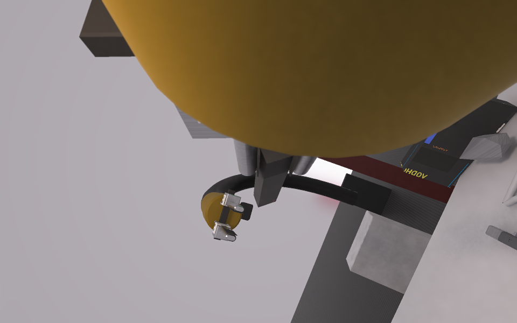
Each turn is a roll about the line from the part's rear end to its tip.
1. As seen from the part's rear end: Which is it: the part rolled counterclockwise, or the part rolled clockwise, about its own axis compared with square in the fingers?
Counterclockwise
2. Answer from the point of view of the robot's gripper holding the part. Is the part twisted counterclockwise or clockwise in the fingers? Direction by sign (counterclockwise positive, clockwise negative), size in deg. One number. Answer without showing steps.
+18
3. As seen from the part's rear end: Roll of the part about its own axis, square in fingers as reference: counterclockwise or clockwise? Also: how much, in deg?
Counterclockwise, 18 degrees
